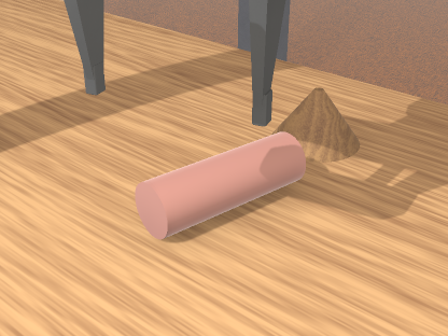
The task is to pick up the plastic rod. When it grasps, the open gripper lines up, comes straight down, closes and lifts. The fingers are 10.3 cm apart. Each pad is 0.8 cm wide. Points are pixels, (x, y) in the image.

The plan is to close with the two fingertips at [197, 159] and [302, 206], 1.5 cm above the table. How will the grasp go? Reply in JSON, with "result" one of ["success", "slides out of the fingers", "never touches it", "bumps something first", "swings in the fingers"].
{"result": "success"}
